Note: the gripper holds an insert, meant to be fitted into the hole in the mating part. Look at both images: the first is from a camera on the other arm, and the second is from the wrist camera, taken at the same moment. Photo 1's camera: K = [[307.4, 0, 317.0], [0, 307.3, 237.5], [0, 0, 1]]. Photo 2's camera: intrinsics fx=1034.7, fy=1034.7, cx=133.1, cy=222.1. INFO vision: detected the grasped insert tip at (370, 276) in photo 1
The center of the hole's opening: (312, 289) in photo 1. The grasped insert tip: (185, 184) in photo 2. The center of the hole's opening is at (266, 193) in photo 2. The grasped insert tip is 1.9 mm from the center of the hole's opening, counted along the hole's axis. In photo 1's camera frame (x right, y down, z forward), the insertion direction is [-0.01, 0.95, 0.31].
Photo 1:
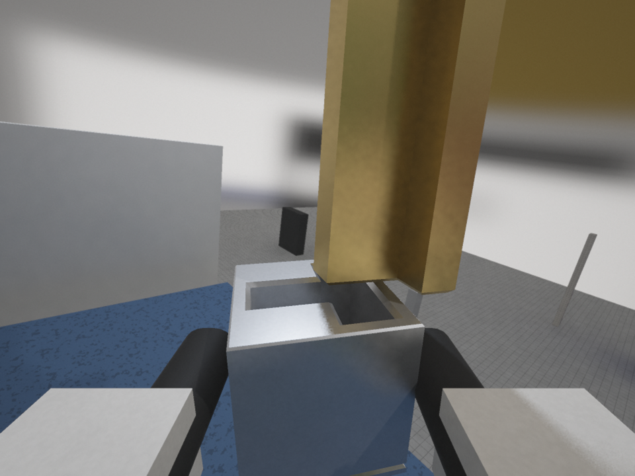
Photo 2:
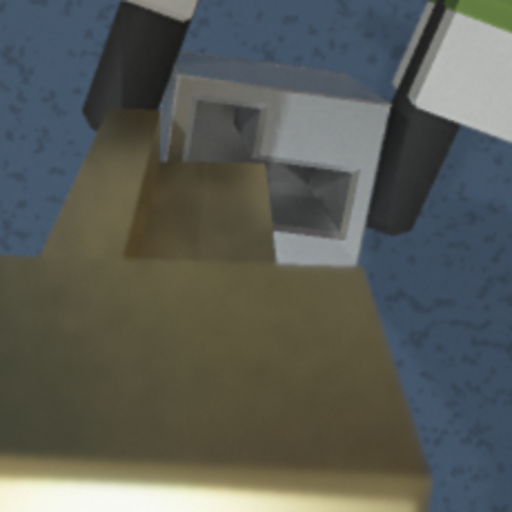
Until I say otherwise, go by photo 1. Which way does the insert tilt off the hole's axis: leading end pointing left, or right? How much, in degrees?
3° left

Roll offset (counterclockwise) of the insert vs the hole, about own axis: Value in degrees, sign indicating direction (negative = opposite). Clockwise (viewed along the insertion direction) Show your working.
Across its leading end, its midline runs from (323, 279) to (412, 273)
Matched to the hole, that would run from (321, 277) to (416, 275)
So it's rolled about 8° counterclockwise
So: +8

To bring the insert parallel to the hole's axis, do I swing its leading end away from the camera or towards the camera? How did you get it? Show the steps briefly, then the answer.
Leading end at (370, 276)
50 mm back along its center line: (397, 29)
If it were straight, that would be at (388, 19)
The difference has a component of 9.8 px away from the camera
At about 2.03 px/mm, that's 9.8 / 2.03 = 4.8 mm
Its tail end leans asin(4.8 / 50) = 6° that way, so its leading end points towards the camera
So: away

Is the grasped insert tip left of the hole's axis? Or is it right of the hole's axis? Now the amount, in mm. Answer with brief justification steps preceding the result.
Leading end at (370, 276), hole at (312, 289)
Gap along the axis ≈ 1.9 mm
Pushed straight in, it lands at (370, 284)
Its miss has a component of 57.3 px right
Scale that way ≈ 4.46 px/mm
Offset = 57.3 / 4.46 = 12.8 mm
So: 12.8 mm right

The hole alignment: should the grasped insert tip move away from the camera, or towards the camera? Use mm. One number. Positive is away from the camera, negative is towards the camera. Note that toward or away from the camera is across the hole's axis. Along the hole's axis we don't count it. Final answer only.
-3.9

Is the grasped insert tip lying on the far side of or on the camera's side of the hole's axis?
far side

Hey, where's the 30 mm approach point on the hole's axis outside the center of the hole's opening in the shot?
(313, 147)

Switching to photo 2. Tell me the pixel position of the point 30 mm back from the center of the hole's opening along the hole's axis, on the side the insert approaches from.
(293, 247)

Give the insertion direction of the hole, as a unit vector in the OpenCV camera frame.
[0.00, -0.27, 0.96]

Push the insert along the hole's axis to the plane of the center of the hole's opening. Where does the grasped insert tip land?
(185, 181)

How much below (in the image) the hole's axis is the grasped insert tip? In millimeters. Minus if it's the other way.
-1.9

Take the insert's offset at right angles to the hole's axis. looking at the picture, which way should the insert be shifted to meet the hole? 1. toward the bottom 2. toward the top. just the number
1
